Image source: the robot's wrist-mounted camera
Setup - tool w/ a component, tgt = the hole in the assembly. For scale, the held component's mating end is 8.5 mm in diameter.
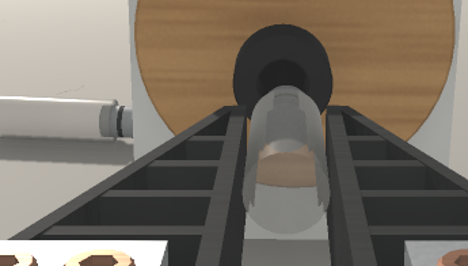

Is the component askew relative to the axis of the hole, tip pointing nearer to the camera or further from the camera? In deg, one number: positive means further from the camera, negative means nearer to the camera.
1
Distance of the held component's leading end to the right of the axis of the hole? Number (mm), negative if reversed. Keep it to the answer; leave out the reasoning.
0.4
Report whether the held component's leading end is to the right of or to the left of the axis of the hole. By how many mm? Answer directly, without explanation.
0.4 mm right
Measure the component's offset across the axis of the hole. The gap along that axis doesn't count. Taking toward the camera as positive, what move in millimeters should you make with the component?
2.8 mm
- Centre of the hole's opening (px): (282, 84)
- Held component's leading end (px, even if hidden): (286, 107)
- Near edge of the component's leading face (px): (285, 85)
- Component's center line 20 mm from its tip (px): (286, 143)
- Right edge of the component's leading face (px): (308, 107)
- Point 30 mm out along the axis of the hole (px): (284, 140)
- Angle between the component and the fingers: 0°
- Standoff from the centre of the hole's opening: 5.1 mm
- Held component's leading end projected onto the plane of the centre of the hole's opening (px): (285, 99)
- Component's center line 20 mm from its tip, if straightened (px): (287, 146)
